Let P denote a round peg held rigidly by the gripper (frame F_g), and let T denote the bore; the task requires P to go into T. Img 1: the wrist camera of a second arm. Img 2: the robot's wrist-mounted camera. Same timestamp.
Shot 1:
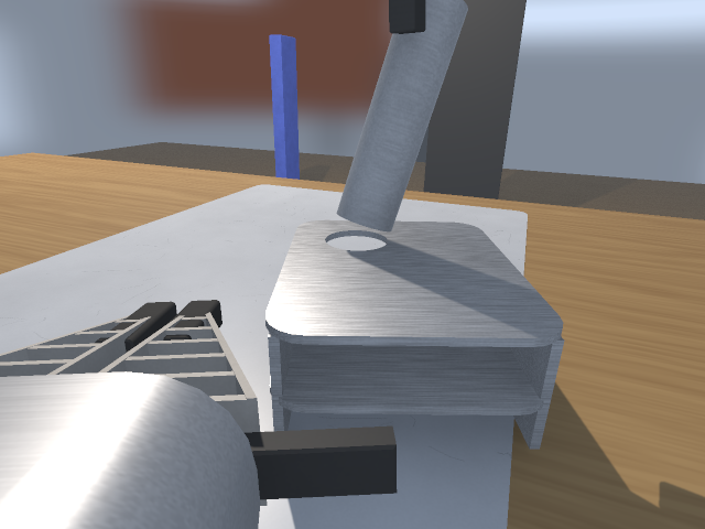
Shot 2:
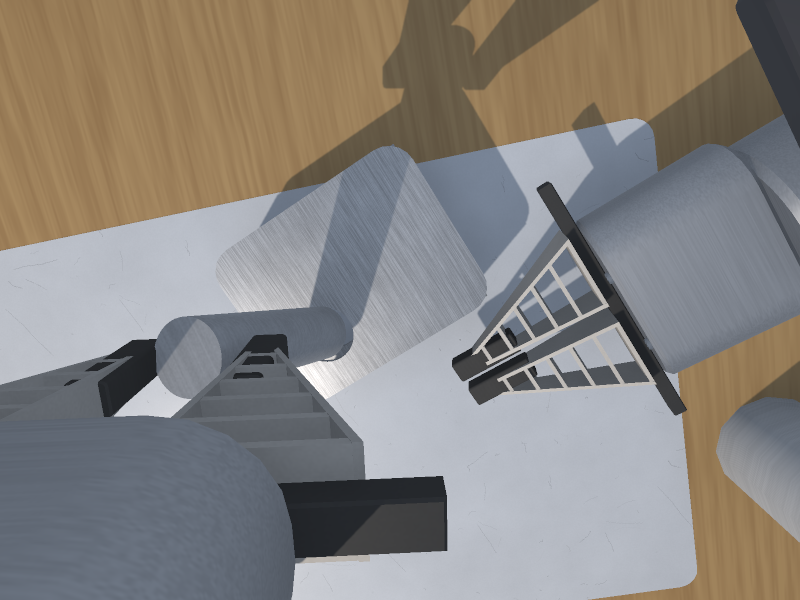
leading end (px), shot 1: (364, 221)
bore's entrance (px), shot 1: (356, 239)
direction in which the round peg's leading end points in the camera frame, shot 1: [-0.31, 0.92, 0.23]
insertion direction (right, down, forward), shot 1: [-0.02, 0.93, 0.38]
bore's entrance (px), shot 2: (325, 334)
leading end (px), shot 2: (321, 332)
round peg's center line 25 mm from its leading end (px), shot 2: (293, 337)
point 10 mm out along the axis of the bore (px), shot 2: (321, 341)
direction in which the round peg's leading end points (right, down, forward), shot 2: [0.31, -0.01, 0.95]
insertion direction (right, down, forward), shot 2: [0.04, -0.19, 0.98]
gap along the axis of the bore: 8 mm
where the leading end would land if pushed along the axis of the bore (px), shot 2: (325, 327)
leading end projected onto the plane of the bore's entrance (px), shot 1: (363, 241)

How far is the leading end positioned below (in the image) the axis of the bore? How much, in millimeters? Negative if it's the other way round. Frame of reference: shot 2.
-3

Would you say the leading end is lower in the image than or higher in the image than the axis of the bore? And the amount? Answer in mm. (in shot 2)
3 mm higher

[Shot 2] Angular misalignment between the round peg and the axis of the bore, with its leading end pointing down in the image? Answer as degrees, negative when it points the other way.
+10

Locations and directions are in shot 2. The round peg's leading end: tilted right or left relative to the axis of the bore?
right

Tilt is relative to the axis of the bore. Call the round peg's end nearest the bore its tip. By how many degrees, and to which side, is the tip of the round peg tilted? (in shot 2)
16° to the right

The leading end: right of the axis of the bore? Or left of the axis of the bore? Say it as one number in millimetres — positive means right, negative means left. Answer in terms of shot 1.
+3

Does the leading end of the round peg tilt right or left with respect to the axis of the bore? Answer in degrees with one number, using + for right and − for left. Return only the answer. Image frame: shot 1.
-17
